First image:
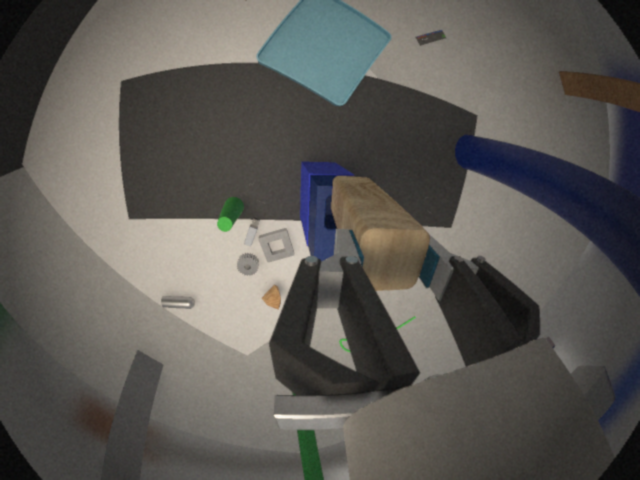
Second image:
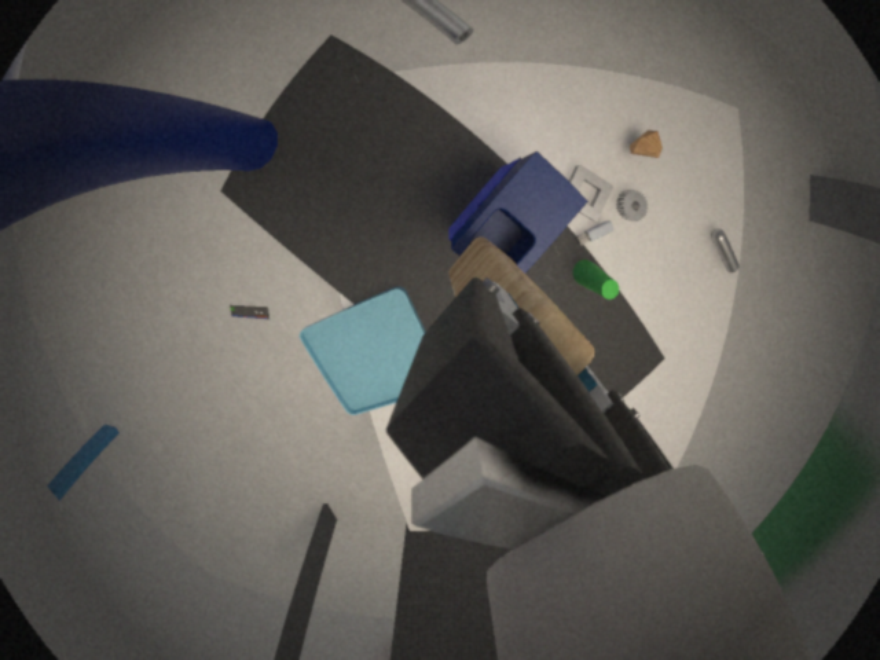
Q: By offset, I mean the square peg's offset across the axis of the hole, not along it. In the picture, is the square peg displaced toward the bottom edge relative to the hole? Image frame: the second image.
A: Yes
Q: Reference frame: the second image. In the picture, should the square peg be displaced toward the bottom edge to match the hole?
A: No
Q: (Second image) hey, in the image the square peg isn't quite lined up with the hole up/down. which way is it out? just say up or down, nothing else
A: down
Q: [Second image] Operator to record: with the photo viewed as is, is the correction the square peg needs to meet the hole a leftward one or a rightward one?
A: Rightward
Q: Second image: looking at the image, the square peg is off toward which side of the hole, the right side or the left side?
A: the left side
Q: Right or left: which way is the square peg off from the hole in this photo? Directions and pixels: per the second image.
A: It's off to the left.
